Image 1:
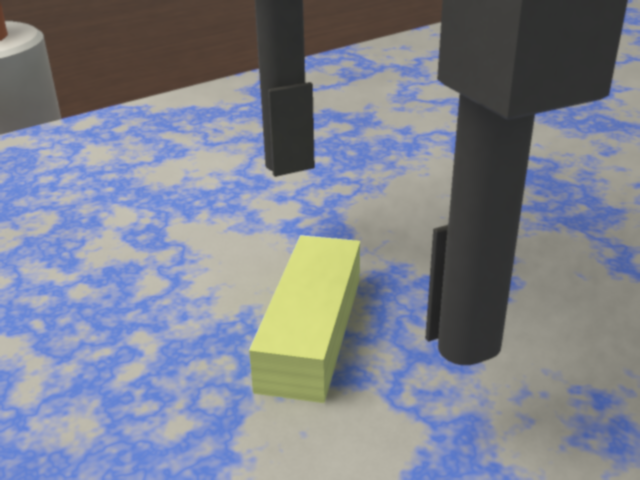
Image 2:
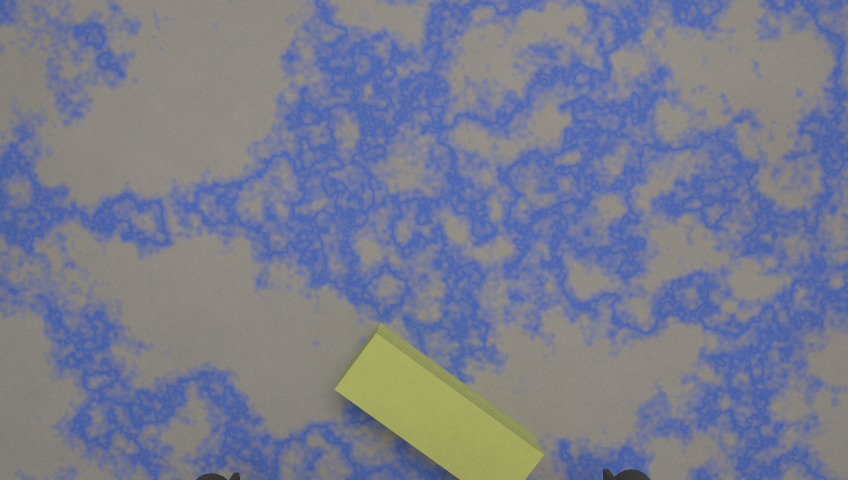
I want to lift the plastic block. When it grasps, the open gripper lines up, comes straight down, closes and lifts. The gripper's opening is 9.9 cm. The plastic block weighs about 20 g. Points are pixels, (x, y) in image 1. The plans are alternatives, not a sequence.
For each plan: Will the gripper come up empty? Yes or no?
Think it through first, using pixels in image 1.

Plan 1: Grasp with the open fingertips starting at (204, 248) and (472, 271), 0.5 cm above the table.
Way in: clear.
The fingers overlap it by 1.2 cm from their tips.
Width at the pads: 2.1 cm
Once gripped, the pads press on it head-on.
Weight: about 20 g
Center of mass: (311, 310), 3.1 cm horizontally from the middle of where it's gripped
The pads can hold that.
Answer: No

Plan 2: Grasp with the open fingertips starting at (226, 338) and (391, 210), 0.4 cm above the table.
Way in: clear.
The fingers overlap it by 1.2 cm from their tips.
They meet a corner or a slope.
That's too steep for friction to hold.
Answer: Yes

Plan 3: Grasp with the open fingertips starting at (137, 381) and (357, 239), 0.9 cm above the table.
Way in: clear.
The fingers overlap it by 0.7 cm from their tips.
They meet a corner or a slope.
That's too steep for friction to hold.
Answer: Yes
